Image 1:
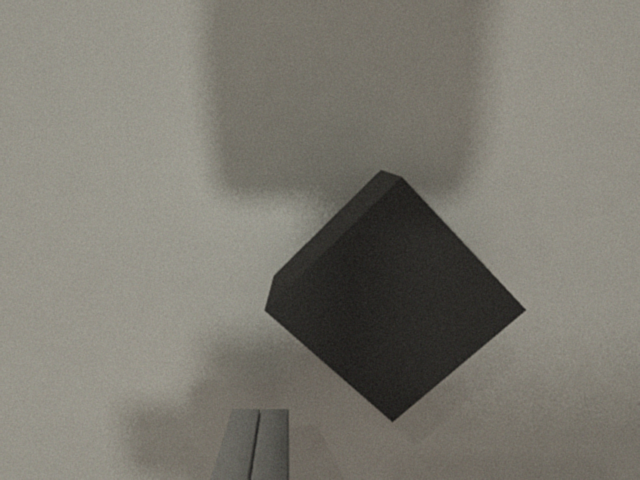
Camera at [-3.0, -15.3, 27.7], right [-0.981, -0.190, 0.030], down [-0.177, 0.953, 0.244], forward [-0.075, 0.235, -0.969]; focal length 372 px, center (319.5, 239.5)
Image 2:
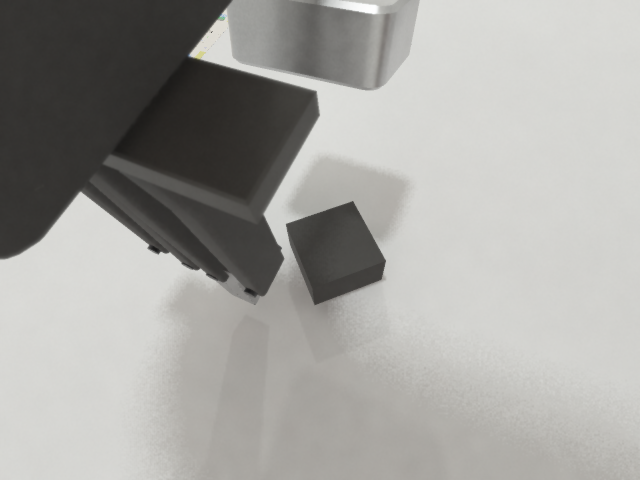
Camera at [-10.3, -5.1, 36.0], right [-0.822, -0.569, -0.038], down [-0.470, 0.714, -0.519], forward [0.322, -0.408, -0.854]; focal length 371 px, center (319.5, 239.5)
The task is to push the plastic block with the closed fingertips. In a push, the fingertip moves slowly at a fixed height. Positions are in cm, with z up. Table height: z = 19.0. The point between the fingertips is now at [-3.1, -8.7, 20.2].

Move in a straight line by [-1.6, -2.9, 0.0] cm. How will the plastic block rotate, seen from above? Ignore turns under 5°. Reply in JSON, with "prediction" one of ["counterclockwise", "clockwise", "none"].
{"prediction": "none"}
